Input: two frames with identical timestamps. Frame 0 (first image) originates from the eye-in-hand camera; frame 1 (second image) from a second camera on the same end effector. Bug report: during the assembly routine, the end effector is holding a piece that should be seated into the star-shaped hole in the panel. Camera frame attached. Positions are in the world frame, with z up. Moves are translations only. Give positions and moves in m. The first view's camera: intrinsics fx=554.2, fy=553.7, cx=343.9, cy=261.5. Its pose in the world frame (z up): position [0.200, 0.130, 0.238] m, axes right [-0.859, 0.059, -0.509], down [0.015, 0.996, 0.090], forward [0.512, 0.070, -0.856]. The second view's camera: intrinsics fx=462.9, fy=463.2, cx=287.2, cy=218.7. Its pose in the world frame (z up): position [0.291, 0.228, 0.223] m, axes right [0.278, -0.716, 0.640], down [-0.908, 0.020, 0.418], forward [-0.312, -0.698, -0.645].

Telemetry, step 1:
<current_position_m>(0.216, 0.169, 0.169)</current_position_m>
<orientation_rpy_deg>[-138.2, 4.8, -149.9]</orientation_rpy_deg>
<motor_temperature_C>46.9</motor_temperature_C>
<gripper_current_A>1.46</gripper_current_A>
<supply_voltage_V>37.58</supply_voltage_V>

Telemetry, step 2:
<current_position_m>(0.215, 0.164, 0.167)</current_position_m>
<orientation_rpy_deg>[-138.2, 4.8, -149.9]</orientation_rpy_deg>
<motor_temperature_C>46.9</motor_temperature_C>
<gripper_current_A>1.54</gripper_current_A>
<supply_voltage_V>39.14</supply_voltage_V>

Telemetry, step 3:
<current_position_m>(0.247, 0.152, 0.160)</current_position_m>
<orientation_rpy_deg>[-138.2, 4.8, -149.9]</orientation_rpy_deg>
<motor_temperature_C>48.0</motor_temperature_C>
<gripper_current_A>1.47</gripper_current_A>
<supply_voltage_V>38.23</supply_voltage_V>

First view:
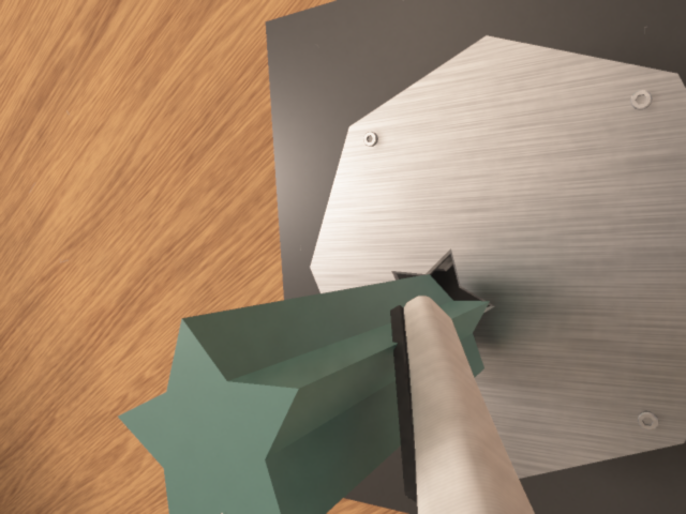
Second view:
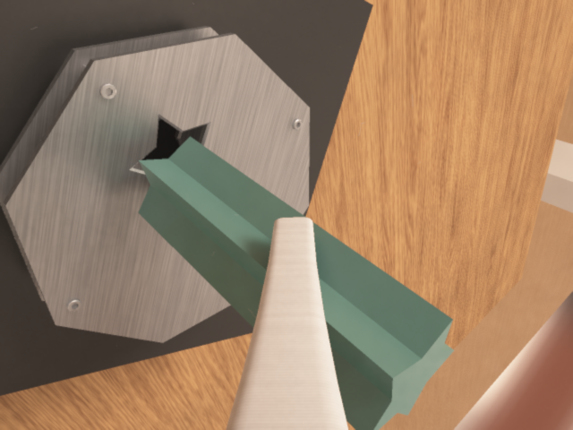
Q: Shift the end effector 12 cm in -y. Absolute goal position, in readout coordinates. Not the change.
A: (0.247, 0.032, 0.160)
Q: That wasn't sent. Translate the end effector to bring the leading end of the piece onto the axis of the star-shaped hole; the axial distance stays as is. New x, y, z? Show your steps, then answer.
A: Now at (0.247, 0.152, 0.160)
Move by (0.004, -0.005, 0.000)
x: 0.247 + 0.004 = 0.251
y: 0.152 - 0.005 = 0.147
z: 0.160 + 0.000 = 0.160
Answer: (0.251, 0.147, 0.160)
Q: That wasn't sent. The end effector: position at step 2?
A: (0.215, 0.164, 0.167)
